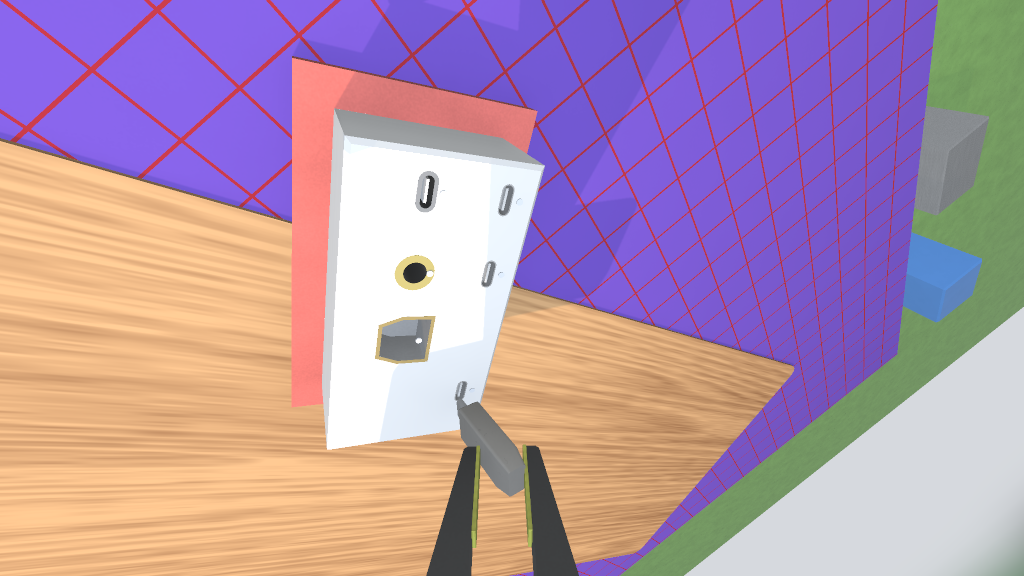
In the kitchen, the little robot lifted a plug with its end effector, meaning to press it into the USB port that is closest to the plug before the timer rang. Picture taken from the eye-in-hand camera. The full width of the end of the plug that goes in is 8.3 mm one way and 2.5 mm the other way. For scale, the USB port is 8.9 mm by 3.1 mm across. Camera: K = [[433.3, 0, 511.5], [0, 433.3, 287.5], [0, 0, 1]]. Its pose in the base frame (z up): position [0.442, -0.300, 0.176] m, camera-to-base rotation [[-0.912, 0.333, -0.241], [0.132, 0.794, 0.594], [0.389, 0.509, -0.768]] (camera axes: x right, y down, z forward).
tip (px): (459, 407)
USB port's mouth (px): (460, 391)
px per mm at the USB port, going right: 2.8
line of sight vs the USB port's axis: 48°
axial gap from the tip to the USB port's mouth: 3 mm
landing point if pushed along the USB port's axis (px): (457, 401)
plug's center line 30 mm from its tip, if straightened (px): (488, 477)

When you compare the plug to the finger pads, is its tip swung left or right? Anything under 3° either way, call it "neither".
left

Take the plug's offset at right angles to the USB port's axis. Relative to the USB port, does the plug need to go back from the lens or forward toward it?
Forward toward the lens, 4 mm.

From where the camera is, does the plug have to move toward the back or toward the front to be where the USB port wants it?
front

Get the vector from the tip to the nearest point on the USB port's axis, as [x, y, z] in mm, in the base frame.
[-2.3, -4.3, 0.0]

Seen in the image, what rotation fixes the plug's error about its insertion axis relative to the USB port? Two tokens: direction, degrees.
clockwise 12

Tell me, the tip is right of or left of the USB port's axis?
left

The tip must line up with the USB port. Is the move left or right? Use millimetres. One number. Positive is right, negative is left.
3

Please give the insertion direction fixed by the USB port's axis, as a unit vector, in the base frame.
[0.00, 0.00, -1.00]

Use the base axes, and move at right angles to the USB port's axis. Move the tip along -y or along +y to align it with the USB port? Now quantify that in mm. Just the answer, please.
-y, 4 mm

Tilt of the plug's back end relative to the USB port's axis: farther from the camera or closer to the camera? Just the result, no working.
closer

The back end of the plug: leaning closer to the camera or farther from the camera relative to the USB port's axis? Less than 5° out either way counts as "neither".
neither

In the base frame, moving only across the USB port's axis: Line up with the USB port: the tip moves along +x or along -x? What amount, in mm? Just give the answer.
-x, 2 mm

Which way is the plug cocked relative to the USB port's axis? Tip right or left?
left

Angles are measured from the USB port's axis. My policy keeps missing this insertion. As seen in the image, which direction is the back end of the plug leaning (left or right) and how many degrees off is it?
Right, 11 degrees
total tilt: 12°
